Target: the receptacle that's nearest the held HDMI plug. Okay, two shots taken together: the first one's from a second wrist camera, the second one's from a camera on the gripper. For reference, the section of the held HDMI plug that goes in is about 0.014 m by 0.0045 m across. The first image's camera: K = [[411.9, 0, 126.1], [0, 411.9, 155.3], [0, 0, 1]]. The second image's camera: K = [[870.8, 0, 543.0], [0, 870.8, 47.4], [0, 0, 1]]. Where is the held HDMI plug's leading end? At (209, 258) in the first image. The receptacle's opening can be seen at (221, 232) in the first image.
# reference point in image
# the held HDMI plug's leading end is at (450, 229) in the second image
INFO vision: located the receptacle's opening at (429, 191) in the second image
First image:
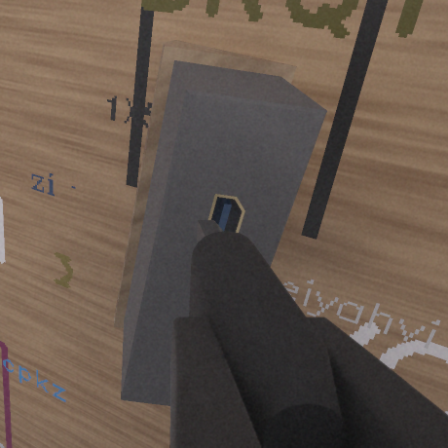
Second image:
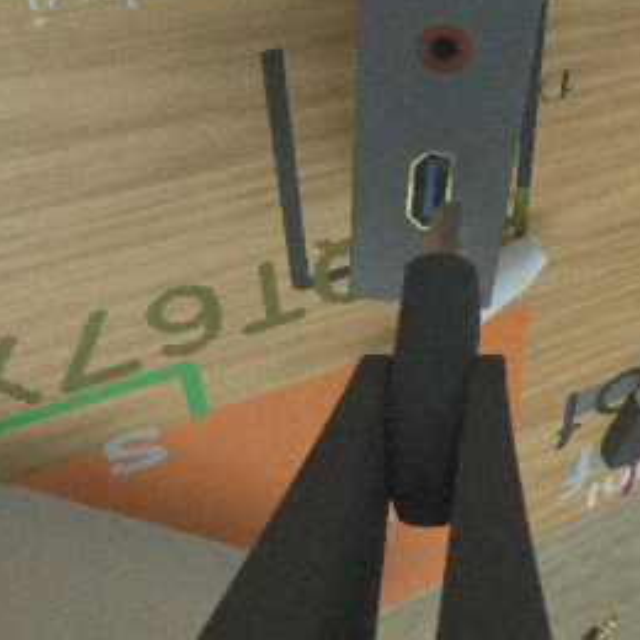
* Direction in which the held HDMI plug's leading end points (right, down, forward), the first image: [-0.01, -0.22, 0.97]
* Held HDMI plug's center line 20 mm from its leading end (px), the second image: (436, 367)
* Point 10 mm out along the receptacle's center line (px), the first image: (232, 268)
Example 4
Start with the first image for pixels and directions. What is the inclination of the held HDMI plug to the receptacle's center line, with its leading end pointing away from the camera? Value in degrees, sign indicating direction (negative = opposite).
10
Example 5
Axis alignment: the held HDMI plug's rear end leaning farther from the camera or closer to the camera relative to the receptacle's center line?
Closer
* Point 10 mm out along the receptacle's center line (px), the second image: (423, 241)
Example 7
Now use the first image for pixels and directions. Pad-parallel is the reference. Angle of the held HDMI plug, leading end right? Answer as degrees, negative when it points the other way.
0
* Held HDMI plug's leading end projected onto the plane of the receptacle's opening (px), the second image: (453, 191)
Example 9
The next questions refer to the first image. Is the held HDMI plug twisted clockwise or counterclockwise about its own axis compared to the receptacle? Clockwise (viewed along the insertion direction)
Counterclockwise
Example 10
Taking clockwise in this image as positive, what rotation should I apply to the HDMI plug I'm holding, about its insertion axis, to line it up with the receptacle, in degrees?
+8°
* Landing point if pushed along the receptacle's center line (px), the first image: (202, 231)
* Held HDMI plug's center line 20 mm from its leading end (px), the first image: (242, 336)
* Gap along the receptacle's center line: 7.8 mm
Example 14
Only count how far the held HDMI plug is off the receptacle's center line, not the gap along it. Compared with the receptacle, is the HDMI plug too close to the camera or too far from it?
Too close
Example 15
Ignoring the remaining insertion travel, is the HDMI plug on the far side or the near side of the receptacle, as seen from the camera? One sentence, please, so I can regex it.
It is on the near side.
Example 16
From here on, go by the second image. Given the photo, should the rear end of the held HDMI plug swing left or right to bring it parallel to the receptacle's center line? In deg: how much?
0 degrees
